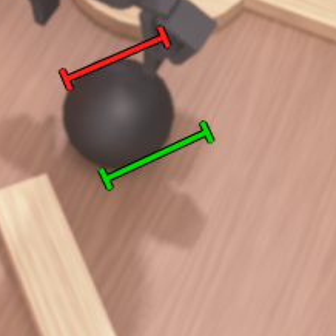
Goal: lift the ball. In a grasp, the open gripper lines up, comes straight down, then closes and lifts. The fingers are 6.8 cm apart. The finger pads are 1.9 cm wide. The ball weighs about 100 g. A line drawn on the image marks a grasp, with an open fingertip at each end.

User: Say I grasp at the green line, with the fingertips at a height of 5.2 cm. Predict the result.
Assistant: The fingers miss it, and close on air.
